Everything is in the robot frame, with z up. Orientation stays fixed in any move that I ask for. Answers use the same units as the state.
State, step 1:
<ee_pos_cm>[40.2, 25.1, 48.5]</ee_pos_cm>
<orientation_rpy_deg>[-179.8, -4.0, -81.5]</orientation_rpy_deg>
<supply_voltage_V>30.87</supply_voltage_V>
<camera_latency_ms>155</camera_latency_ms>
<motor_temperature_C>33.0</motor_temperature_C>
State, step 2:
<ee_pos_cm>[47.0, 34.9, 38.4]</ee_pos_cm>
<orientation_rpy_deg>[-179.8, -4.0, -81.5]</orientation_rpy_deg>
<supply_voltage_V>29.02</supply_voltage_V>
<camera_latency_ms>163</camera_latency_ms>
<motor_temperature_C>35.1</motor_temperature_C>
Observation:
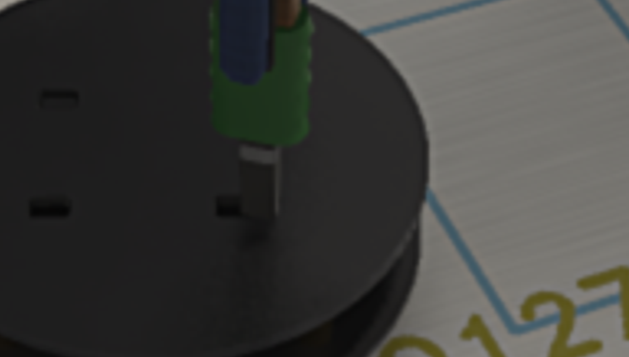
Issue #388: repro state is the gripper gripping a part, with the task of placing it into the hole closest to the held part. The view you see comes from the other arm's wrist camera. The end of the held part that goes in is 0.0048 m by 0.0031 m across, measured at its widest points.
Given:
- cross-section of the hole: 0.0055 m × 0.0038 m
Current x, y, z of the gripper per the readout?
[47.0, 34.9, 38.4]
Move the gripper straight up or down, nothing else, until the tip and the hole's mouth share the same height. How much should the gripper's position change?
[0.0, 0.0, -0.2]
